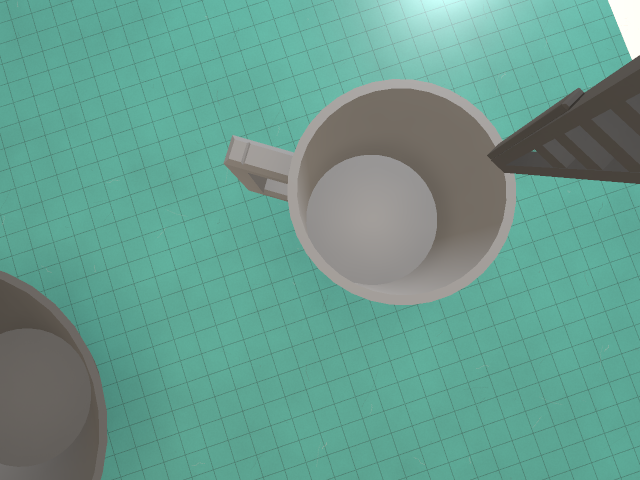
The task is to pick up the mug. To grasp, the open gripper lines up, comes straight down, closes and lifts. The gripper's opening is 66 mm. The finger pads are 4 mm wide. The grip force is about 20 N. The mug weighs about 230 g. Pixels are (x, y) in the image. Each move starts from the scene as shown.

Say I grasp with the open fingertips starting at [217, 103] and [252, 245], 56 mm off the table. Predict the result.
It slips out as the fingers close.

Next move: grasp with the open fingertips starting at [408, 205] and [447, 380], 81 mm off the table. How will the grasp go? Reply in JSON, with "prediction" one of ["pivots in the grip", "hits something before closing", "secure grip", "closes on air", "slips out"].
{"prediction": "secure grip"}

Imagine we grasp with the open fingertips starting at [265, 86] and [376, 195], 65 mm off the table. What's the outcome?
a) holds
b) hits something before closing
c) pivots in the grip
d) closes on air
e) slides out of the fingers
a

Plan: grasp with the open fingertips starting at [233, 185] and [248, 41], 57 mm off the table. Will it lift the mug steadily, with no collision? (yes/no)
no

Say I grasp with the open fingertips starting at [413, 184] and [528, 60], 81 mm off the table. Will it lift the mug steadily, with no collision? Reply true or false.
true

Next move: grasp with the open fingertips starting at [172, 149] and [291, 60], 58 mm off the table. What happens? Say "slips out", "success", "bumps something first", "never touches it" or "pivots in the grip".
never touches it

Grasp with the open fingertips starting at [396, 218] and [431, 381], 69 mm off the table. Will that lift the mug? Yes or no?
Yes

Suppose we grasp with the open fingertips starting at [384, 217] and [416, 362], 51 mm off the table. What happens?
It's held firmly, and lifts cleanly.

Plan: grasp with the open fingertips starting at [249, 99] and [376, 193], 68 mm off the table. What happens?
It's held firmly, and lifts cleanly.
